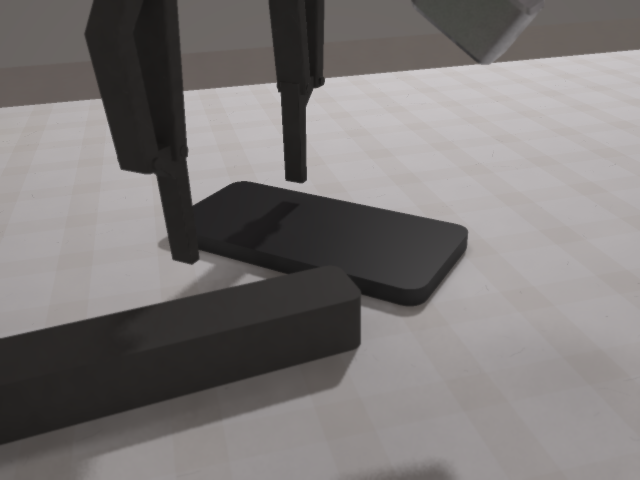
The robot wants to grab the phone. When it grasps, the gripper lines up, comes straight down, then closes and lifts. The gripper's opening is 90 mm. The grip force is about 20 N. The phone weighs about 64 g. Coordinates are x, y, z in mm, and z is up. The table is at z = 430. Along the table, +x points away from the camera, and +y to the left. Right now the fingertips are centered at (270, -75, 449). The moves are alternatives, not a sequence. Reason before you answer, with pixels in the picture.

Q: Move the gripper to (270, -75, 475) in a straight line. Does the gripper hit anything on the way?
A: Path of the gripper's tip: (247, 215) to (243, 162)
Height above the table: 19 mm to 45 mm
Nothing is in the way.
Answer: No

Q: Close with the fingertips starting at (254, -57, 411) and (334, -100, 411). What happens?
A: Open fingertips: (213, 299) and (305, 225)
Their height above the table: -19 mm
Way in: a finger hits the table at (311, 198).
Answer: A finger hits the table on the way in.

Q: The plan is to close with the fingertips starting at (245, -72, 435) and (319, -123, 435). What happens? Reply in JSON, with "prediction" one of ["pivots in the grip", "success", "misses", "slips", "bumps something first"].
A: Open fingertips: (237, 265) and (344, 197)
Their height above the table: 5 mm
Way in: clear.
The fingers overlap it by 3 mm from their tips.
Width at the pads: 68 mm
Once gripped, the pads press on it about 5° from head-on.
Weight: about 64 g
Center of mass: (313, 233), 9 mm horizontally from the middle of where it's gripped
The pads can hold that.
Answer: {"prediction": "success"}
